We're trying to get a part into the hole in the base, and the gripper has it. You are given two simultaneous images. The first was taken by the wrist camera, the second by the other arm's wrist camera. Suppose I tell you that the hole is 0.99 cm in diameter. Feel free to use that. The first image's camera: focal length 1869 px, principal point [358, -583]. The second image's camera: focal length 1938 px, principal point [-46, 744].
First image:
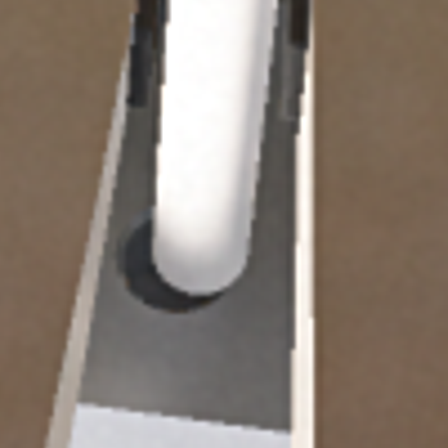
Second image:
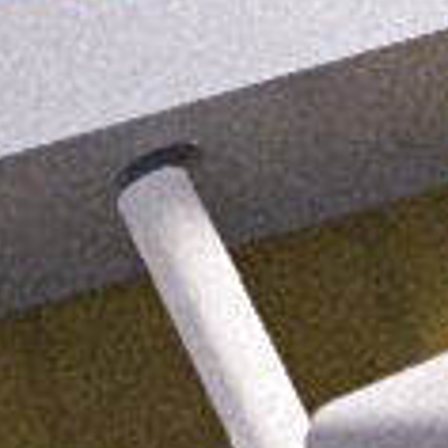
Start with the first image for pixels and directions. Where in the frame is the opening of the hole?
[174, 257]
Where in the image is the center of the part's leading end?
[200, 249]
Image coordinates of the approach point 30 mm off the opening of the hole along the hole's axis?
[230, 52]
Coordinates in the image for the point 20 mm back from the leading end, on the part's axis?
[213, 113]
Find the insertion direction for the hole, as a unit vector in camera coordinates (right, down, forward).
[-0.21, 0.83, 0.51]
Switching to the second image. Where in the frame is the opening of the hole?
[161, 167]
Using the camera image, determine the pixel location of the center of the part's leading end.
[151, 188]
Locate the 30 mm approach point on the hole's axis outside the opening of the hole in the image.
[237, 388]
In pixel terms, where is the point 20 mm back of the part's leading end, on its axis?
[219, 328]
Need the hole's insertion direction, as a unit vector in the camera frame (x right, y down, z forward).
[-0.29, -0.94, 0.16]
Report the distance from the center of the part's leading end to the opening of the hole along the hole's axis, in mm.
2.4
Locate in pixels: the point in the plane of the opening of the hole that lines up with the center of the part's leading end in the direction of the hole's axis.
[145, 170]
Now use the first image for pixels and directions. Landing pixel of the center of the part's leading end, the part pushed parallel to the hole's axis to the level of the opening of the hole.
[196, 264]
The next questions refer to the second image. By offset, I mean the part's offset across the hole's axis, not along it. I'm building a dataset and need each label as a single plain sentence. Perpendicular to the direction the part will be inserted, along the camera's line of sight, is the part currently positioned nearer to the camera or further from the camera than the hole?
It is positioned nearer to the camera.
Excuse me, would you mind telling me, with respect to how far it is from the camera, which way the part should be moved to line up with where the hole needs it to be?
Farther from the camera
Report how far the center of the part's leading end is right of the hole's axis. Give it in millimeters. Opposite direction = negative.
-2.0
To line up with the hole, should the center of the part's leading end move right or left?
Right
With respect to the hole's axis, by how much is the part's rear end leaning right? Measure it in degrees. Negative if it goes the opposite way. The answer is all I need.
6
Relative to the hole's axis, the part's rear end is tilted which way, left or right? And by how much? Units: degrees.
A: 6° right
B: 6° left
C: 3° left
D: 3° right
A
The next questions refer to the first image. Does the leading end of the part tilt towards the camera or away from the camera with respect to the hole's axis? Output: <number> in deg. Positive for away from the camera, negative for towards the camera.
1
